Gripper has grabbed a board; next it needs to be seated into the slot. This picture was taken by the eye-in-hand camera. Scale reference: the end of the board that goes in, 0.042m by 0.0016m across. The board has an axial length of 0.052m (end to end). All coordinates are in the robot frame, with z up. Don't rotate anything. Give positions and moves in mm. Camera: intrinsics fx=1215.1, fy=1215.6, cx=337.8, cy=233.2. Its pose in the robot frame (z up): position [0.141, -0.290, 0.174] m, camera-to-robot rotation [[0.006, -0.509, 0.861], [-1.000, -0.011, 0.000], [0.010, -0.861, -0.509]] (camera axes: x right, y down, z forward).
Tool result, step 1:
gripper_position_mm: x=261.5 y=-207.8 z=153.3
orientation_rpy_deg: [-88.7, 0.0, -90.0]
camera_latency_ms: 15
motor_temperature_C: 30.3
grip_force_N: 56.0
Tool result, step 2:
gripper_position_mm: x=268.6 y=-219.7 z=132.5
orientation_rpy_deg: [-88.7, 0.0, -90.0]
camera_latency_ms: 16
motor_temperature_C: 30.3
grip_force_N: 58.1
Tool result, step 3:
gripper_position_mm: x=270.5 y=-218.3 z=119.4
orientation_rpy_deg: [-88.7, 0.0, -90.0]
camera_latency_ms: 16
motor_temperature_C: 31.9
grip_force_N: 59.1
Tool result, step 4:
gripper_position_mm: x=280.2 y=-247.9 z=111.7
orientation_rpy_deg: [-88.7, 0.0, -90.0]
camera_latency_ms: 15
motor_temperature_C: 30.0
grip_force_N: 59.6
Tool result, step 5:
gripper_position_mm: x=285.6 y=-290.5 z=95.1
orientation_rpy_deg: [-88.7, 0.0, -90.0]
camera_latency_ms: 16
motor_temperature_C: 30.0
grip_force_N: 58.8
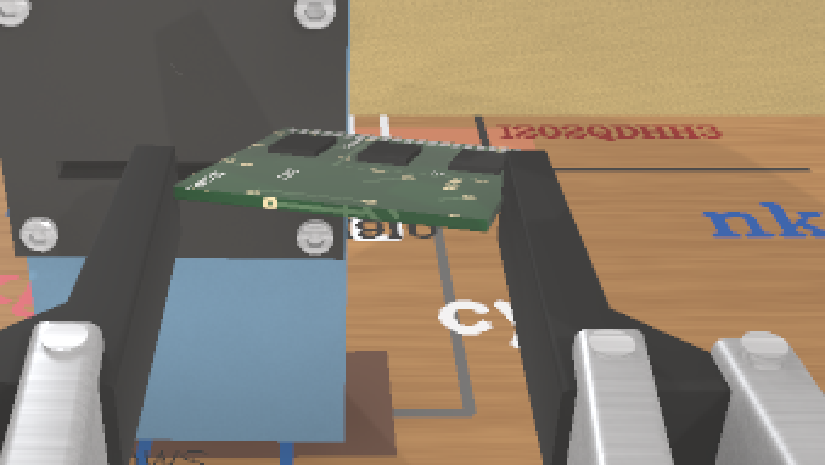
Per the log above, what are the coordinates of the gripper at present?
x=285.6 y=-290.5 z=95.1
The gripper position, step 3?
x=270.5 y=-218.3 z=119.4
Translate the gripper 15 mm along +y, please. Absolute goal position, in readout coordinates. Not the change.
x=285.6 y=-275.5 z=95.1
